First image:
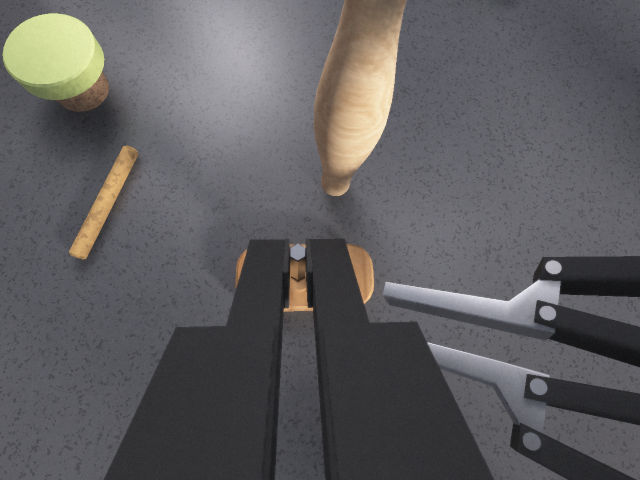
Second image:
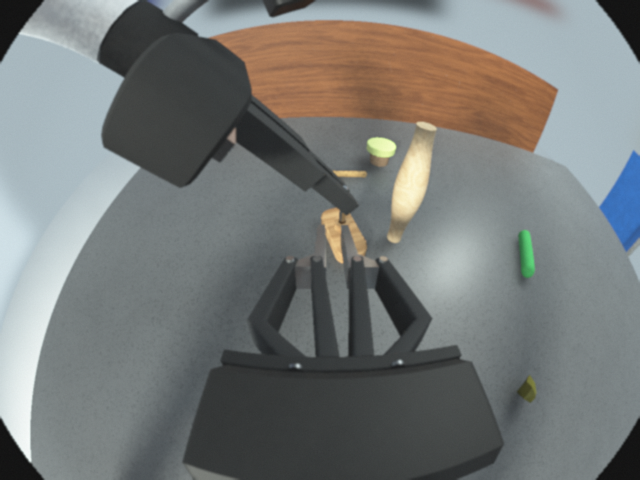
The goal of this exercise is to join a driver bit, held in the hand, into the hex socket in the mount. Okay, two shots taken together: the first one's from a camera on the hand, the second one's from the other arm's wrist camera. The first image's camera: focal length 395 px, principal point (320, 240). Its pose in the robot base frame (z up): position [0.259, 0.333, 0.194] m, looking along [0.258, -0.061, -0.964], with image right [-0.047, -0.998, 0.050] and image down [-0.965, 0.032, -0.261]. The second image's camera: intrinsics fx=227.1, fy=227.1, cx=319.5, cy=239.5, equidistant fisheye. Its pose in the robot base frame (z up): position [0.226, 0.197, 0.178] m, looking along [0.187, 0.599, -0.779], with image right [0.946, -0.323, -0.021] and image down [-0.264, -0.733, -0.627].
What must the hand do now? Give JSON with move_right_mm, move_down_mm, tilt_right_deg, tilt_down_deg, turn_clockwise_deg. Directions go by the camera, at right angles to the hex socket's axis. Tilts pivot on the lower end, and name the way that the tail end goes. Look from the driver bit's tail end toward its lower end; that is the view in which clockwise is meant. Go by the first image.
{"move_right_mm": 0.0, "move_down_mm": -0.1, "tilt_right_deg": 0, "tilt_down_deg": 0, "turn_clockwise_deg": 0}
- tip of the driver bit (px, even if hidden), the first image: (297, 272)
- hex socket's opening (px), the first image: (297, 273)
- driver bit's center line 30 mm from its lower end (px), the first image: (297, 257)
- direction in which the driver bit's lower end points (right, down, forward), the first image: [-0.05, 0.26, 0.96]
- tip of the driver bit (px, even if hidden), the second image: (342, 219)
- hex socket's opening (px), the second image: (342, 221)
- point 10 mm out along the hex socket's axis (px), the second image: (342, 213)
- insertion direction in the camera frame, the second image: [0.02, 0.63, 0.78]
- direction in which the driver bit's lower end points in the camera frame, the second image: [0.02, 0.63, 0.78]
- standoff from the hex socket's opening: 2.0 mm
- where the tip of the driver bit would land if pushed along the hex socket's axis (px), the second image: (342, 221)
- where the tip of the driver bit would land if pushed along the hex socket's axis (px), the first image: (297, 273)
